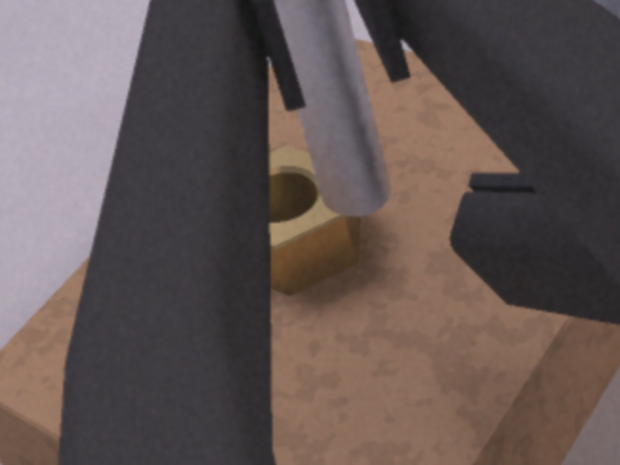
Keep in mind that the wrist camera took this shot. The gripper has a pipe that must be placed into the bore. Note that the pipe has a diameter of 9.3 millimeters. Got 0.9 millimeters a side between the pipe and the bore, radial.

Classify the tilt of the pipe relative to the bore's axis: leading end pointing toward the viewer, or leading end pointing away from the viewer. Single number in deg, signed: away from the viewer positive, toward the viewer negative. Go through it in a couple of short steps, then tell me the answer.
Leading end at [355, 190]
30 mm back along its center line: [309, 12]
If it were straight, that would be at [301, 7]
The difference has a component of 6.7 px toward the viewer
At about 4.54 px/mm, that's 6.7 / 4.54 = 1.5 mm
Its top leans asin(1.5 / 30) = 3° that way, so its leading end points away from the viewer
Final answer: 3

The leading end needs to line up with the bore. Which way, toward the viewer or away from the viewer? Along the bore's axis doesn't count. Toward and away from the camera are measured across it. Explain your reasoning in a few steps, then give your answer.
Leading end at [355, 190], bore at [280, 193]
Gap along the axis ≈ 16.5 mm
Pushed straight in, it lands at [383, 282]
Its miss has a component of 112.0 px toward the viewer
Scale that way ≈ 4.9 px/mm
Offset = 112.0 / 4.9 = 22.9 mm
Final answer: away

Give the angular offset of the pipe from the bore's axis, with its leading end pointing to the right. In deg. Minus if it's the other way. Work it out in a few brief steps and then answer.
Leading end at [355, 190]
30 mm back along its center line: [309, 12]
If it were straight, that would be at [301, 7]
The difference has a component of 6.1 px to the right
At about 8.05 px/mm, that's 6.1 / 8.05 = 0.8 mm
Its top leans asin(0.8 / 30) = 2° that way, so its leading end points to the left
Final answer: -2
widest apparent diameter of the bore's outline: 73 px
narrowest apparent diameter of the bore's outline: 49 px
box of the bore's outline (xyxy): [244, 168, 316, 219]
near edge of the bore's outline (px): [286, 218]
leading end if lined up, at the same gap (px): [252, 108]
